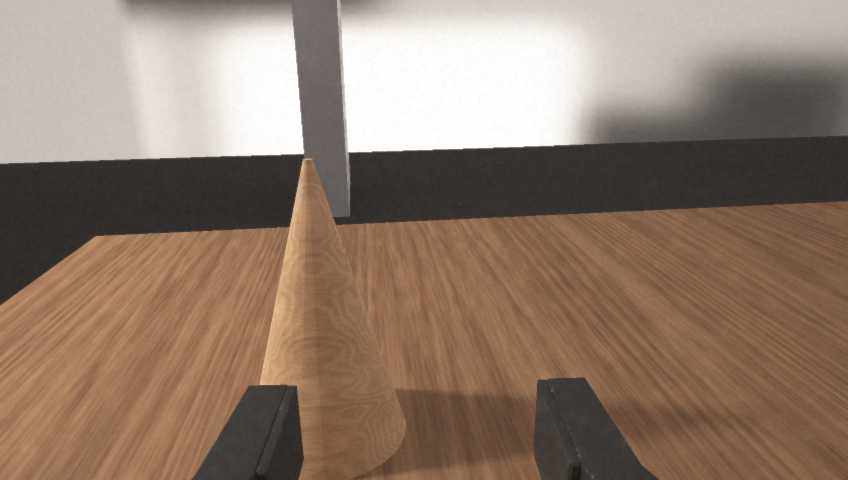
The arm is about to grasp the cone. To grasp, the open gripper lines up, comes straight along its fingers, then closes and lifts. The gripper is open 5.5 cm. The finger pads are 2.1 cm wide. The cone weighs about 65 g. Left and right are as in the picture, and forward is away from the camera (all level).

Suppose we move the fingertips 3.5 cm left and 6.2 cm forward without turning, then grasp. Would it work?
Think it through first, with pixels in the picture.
Open fingertips: [235, 308] and [398, 305]
Their height above the table: 5.9 cm
Way in: clear.
The fingers overlap it by 0.4 cm from their tips.
They meet a corner or a slope.
That's too steep for friction to hold.
Answer: No.
